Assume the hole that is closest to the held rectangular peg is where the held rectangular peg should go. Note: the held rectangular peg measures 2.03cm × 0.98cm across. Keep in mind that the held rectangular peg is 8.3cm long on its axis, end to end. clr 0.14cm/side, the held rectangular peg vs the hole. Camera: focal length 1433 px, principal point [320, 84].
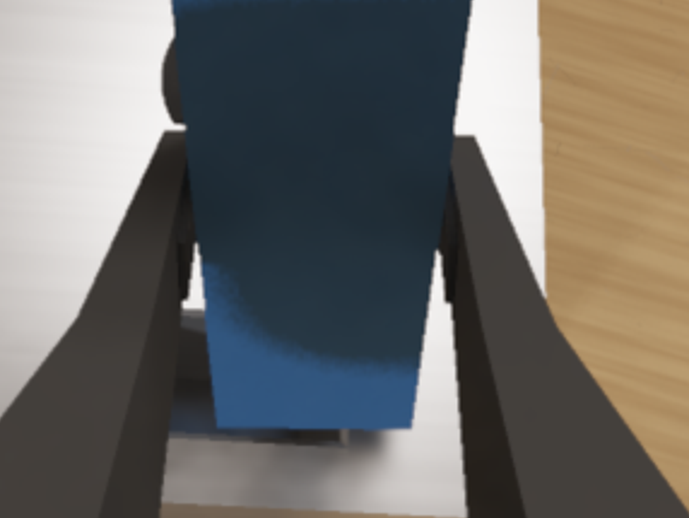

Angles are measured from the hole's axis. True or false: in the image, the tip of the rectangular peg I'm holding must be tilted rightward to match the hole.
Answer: False
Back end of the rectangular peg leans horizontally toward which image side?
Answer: Left
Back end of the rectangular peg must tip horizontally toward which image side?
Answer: Right
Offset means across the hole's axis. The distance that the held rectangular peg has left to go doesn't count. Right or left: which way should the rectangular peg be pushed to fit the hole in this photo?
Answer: It should be pushed to the left.
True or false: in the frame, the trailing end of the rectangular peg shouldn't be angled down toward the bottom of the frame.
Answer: False
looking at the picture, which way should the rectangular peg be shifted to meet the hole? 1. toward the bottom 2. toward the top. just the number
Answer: 2
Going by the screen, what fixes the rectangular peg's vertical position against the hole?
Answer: Bring it higher
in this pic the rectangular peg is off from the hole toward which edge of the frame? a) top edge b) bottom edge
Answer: b
